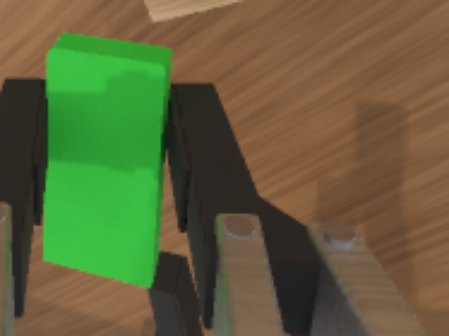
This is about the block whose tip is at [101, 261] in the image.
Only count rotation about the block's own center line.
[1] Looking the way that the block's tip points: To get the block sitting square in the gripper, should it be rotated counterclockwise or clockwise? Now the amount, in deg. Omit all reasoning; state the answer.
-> 14° counterclockwise
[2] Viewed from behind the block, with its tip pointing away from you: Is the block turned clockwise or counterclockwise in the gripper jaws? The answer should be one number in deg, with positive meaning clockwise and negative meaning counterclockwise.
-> 14
